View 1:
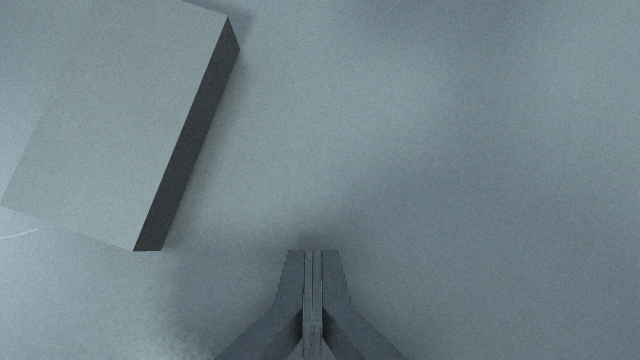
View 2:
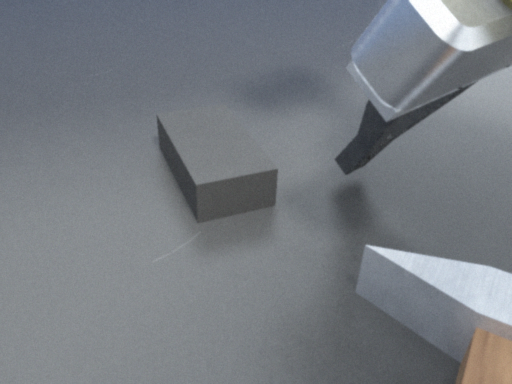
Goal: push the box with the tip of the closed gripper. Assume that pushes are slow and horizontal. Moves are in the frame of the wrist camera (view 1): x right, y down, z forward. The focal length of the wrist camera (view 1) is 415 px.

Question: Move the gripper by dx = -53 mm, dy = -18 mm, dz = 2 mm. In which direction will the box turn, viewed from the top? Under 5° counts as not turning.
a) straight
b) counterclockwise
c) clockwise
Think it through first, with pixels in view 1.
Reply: The push goes from [313, 265] to [130, 203].
In view 1, it goes mostly left.
The center of mass is at [134, 117]. Projected to the push's height, it's at [137, 120].
The push's line passes below the center of mass.
Pushing left, below the center of mass, turns it clockwise.
Answer: c
